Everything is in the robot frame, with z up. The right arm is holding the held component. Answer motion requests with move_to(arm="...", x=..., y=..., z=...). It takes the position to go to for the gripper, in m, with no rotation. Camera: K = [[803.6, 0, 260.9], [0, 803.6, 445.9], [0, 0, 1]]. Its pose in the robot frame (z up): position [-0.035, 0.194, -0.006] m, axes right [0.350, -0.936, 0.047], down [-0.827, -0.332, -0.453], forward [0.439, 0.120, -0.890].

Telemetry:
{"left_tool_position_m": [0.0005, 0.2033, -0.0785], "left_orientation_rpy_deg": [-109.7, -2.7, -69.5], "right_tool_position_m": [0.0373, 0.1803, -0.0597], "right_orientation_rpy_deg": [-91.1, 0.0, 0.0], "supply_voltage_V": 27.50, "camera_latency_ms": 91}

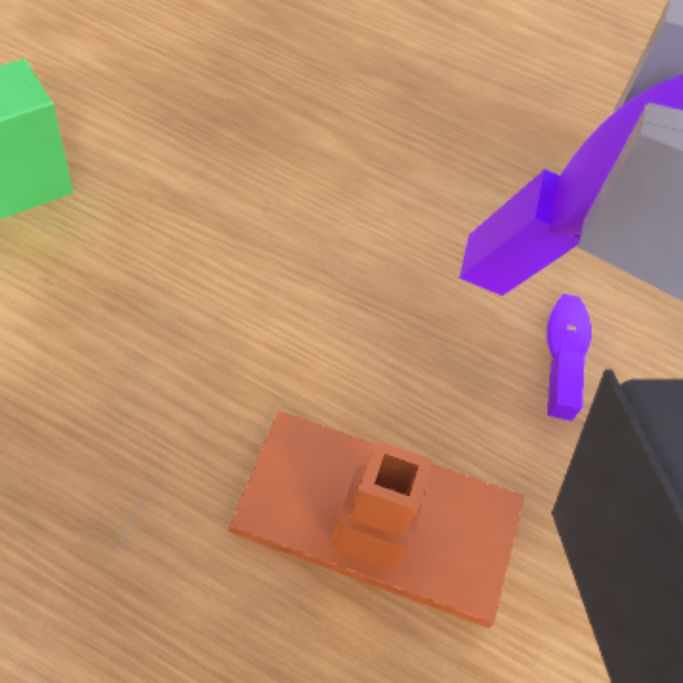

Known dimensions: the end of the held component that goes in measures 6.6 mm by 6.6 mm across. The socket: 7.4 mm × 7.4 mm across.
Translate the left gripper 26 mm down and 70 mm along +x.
move_to(arm="left", x=0.0705, y=0.2033, z=-0.1045)
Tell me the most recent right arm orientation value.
[-91.1, 0.0, 0.0]
